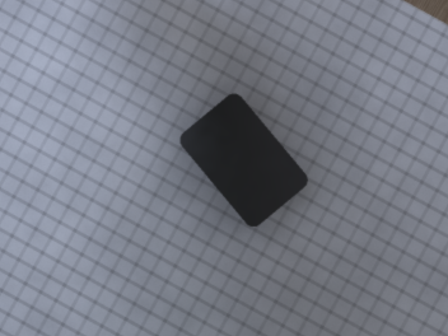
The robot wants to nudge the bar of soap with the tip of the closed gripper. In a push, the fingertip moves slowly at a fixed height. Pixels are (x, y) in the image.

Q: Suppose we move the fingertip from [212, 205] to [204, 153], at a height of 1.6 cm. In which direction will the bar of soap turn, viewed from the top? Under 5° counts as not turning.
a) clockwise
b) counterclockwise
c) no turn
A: a

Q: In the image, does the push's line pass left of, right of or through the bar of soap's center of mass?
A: Left of it

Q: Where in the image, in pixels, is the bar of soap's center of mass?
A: [244, 161]

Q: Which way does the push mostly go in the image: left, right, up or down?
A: up
